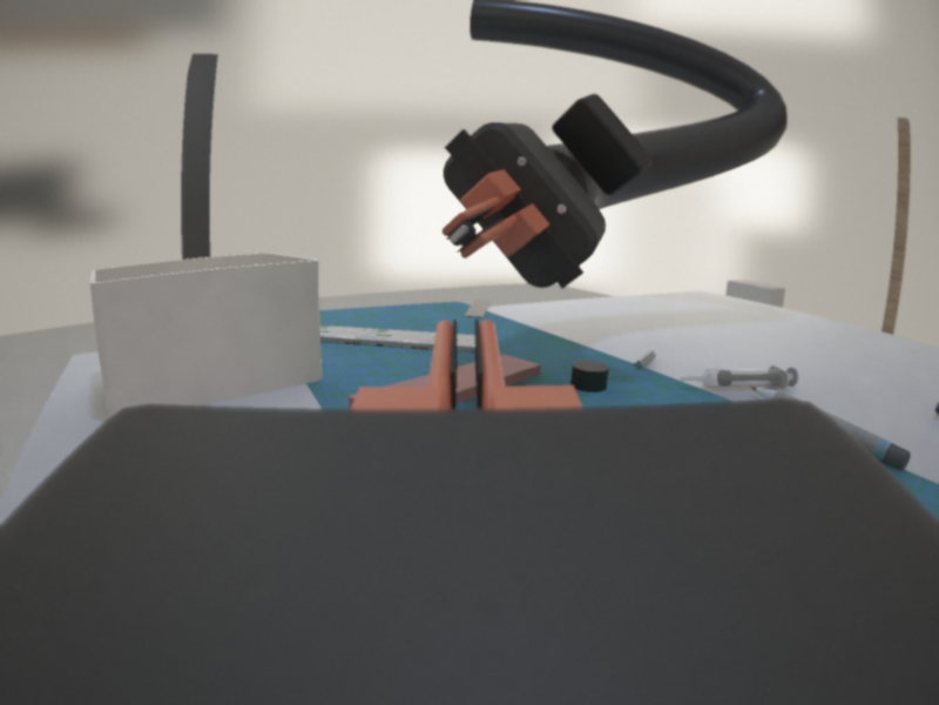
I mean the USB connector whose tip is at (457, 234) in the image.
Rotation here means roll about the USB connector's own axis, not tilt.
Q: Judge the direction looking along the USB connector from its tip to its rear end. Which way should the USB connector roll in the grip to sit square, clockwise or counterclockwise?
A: Clockwise
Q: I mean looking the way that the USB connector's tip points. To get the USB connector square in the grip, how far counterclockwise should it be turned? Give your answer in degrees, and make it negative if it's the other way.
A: 5
